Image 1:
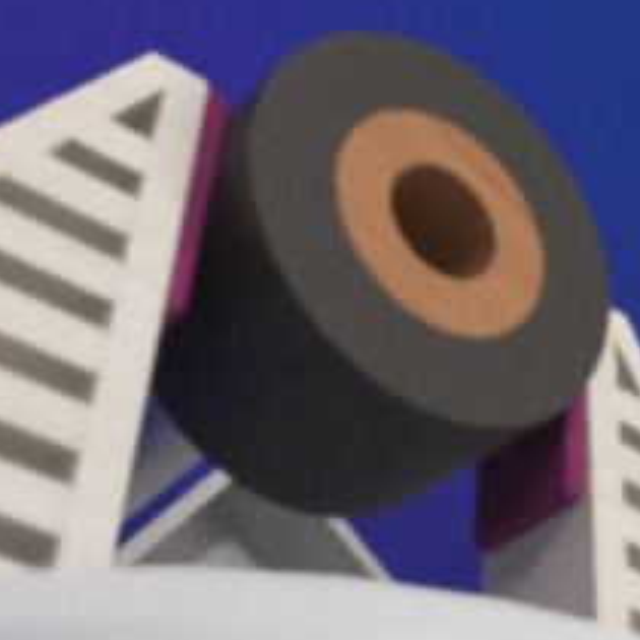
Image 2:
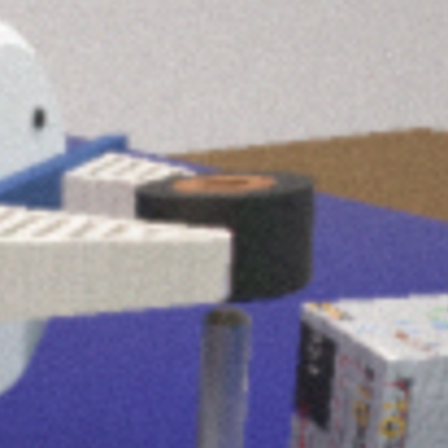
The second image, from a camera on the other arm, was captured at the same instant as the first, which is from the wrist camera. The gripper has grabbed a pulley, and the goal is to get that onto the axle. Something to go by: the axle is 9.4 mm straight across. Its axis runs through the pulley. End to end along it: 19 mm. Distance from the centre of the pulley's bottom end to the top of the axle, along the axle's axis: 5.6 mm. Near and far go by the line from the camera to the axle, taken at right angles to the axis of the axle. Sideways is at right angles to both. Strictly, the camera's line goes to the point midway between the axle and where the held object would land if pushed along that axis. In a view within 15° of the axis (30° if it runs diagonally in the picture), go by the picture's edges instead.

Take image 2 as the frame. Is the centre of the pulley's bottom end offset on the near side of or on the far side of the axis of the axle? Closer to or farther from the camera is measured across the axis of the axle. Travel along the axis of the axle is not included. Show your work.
Image 2: leading end at (222,283), axle at (227,309)
Image 1: leading end at (302,331), axle at (254,345)
Let g be the gap along the axis, d the offset away from image 2's camera, and s the offset to the right in image 2
s ≈ -1.3 mm
In image 2 it looks 5.1 mm out along the axis: 0.96 g + 0.28 d = 5.1
In image 1 it looks 1.6 mm across the axis (down is positive): -0.73 d - 0.69 s = 1.6
Solving: g = 5.6 mm, d = -1.0 mm
Answer: near side
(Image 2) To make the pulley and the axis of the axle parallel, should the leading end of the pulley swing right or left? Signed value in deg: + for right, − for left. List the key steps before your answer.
Leading end at (222,283)
10 mm back along its center line: (222,232)
If it were straight, that would be at (225,232)
The difference has a component of 2.7 px left
At about 5.47 px/mm, that's 2.7 / 5.47 = 0.5 mm
Its back end leans asin(0.5 / 10) = 3° that way, so its leading end points right
Answer: -3
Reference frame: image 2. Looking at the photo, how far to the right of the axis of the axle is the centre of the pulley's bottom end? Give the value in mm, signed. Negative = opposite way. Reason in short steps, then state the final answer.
Leading end at (222,283), axle at (227,309)
Gap along the axis ≈ 5.6 mm
Pushed straight on, it lands at (220,310)
Its miss has a component of 6.9 px left
Scale that way ≈ 5.34 px/mm
Offset = 6.9 / 5.34 = 1.3 mm
Answer: -1.3
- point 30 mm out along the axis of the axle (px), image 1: (479,156)
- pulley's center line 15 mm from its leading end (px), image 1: (410,247)
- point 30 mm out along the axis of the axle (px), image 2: (237,155)
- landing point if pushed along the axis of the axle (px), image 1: (265,361)
